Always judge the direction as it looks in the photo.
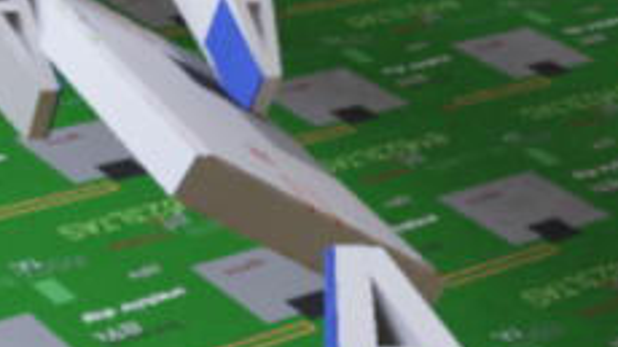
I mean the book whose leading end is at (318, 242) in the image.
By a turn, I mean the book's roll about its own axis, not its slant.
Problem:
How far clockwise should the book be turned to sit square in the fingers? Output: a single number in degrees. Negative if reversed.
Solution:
-28
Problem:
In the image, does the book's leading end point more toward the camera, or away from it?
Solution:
Toward
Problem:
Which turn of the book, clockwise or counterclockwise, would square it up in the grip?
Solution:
Counterclockwise
